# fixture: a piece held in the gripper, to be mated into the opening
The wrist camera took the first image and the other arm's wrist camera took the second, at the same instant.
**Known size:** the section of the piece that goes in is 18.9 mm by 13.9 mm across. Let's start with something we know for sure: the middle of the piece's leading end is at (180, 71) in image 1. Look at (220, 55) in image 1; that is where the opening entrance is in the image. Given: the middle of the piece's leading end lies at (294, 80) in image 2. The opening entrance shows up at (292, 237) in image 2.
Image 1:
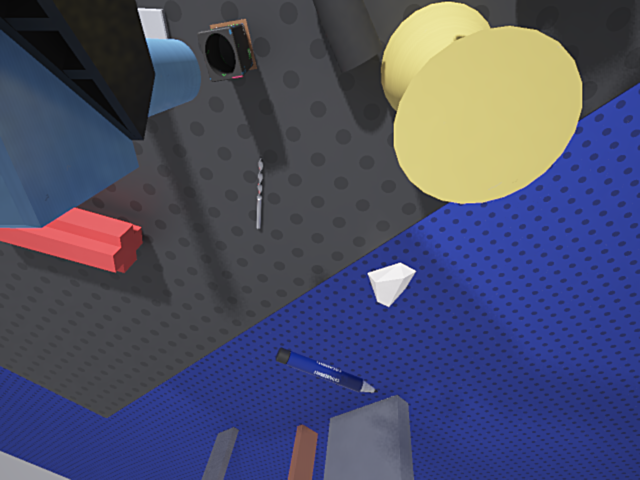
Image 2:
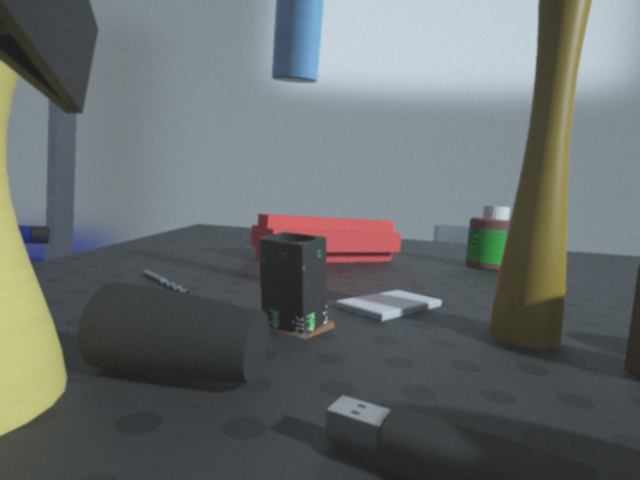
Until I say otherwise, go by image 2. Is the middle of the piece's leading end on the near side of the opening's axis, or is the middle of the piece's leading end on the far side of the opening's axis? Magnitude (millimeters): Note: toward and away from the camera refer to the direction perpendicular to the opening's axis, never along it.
1.2 mm to the near side
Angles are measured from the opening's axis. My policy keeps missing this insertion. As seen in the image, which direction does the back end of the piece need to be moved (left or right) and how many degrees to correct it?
Left, 5 degrees
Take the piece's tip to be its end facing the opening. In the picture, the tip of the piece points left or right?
left
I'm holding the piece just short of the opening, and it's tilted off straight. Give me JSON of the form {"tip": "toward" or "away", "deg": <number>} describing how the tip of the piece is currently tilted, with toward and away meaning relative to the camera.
{"tip": "away", "deg": 3}
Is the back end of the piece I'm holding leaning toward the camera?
Yes.
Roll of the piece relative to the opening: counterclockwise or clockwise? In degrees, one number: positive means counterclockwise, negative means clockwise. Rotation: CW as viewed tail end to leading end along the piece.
-8
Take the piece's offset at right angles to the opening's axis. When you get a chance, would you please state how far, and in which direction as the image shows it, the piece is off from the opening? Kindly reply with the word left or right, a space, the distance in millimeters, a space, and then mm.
right 1.5 mm
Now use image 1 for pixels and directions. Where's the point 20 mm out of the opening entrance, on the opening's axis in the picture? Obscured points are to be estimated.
(210, 61)
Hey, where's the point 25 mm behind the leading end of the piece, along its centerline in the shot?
(146, 77)
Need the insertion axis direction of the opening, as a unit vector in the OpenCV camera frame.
[-0.01, -0.57, 0.82]
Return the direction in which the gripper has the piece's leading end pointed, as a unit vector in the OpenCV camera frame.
[0.02, -0.49, 0.87]
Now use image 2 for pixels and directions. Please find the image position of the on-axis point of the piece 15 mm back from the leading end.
(297, 35)
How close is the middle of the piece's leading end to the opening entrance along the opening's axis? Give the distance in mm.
58.0 mm
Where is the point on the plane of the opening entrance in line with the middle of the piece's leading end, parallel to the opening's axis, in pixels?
(296, 237)
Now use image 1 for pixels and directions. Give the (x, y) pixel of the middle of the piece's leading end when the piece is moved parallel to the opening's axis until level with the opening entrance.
(219, 51)
